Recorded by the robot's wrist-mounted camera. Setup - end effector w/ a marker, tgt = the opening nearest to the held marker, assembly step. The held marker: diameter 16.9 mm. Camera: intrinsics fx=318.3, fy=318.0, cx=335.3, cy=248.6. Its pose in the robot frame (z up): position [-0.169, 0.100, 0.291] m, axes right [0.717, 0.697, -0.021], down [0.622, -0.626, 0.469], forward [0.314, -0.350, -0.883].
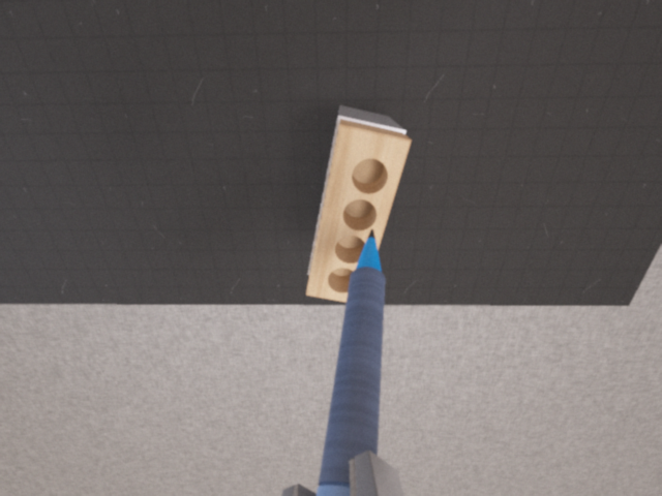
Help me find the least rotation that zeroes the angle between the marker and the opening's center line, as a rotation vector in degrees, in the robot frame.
[-15, -5, 0]
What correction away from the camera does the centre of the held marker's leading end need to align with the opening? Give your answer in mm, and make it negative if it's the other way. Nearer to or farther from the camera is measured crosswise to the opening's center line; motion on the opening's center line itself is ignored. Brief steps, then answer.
Leading end at (372, 230), opening at (359, 215)
Gap along the axis ≈ 10.6 mm
Pushed straight in, it lands at (370, 222)
Its miss has a component of 9.0 px farther from the camera
Scale that way ≈ 1.56 px/mm
Offset = 9.0 / 1.56 = 5.8 mm
Answer: -5.8
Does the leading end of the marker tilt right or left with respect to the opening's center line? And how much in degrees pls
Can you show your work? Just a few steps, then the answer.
Leading end at (372, 230)
50 mm back along its center line: (365, 299)
If it were straight, that would be at (381, 278)
The difference has a component of 19.3 px left
At about 2.28 px/mm, that's 19.3 / 2.28 = 8.5 mm
Its tail end leans asin(8.5 / 50) = 10° that way, so its leading end points right
Answer: right, 10°
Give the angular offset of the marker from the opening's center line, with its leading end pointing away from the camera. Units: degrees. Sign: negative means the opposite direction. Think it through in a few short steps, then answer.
Leading end at (372, 230)
50 mm back along its center line: (365, 299)
If it were straight, that would be at (381, 278)
The difference has a component of 20.4 px farther from the camera
At about 1.87 px/mm, that's 20.4 / 1.87 = 10.9 mm
Its tail end leans asin(10.9 / 50) = 13° that way, so its leading end points closer to the camera
Answer: -13
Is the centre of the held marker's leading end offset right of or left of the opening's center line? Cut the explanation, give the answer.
right
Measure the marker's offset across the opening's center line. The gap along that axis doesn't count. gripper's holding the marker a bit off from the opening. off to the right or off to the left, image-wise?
to the right
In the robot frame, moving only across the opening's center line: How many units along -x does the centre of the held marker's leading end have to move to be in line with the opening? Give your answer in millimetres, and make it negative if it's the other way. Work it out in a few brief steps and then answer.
Move right ≈ -5.8 mm, along [0.57, 0.82, 0.00]
Move farther from the camera ≈ -5.8 mm, along [0.82, -0.57, 0.00]
x: -5.8 × 0.57 + -5.8 × 0.82 = -8.1 mm
Answer: 8.1
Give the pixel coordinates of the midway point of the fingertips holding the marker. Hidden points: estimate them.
(338, 480)
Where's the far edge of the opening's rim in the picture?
(362, 230)
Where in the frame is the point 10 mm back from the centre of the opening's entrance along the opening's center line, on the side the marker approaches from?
(360, 222)
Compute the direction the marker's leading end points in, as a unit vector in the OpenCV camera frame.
[0.15, -0.67, 0.73]
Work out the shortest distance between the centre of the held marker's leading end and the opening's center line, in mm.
8.2 mm
